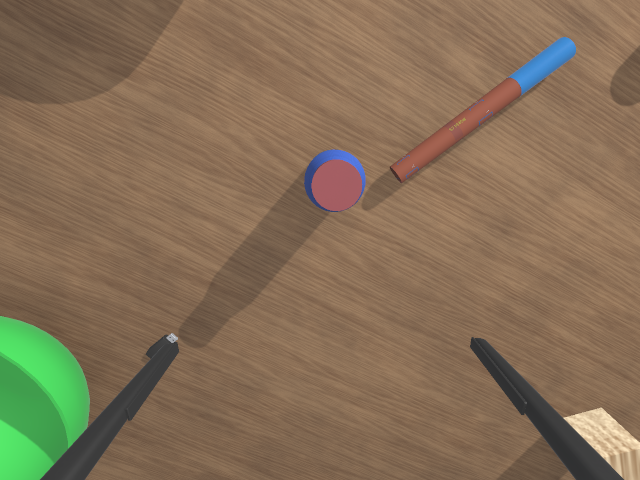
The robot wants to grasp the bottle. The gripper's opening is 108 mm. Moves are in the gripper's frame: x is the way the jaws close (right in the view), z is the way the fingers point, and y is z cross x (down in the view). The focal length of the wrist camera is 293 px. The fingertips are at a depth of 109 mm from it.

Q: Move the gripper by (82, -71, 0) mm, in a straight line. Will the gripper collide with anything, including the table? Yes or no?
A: No
